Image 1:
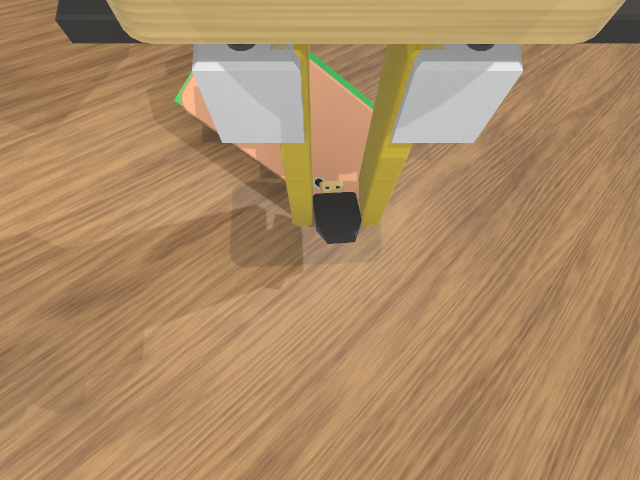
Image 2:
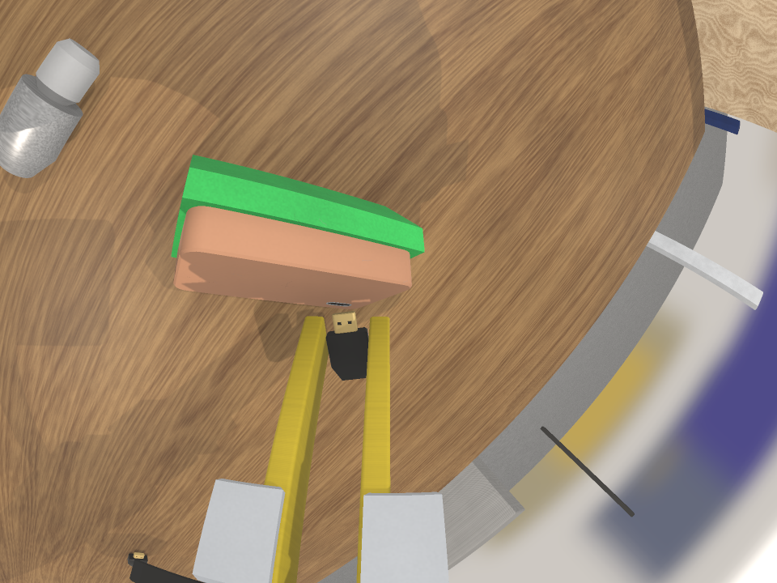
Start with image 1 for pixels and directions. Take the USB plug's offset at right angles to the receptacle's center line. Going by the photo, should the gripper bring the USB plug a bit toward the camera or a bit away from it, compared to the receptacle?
A bit away from the camera, 2.0 mm.
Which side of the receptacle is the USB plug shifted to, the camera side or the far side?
The camera side, 2.0 mm.
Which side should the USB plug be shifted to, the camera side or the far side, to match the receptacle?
The far side, 2.0 mm.
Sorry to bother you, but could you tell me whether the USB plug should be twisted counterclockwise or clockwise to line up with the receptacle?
Clockwise
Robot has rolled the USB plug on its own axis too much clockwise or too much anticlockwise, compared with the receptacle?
anticlockwise
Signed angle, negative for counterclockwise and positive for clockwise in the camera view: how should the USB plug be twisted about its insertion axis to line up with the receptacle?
37°
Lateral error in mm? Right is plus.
2.3 mm
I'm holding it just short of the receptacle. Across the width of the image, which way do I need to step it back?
To the left.
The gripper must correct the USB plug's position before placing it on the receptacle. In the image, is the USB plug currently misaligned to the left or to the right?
To the right
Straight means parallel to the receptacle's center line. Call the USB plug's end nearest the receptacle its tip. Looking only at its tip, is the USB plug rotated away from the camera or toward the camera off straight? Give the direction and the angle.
Toward the camera, 29°
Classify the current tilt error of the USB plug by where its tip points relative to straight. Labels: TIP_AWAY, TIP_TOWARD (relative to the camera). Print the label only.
TIP_TOWARD
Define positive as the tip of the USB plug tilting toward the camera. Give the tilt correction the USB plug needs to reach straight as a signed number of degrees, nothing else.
-29
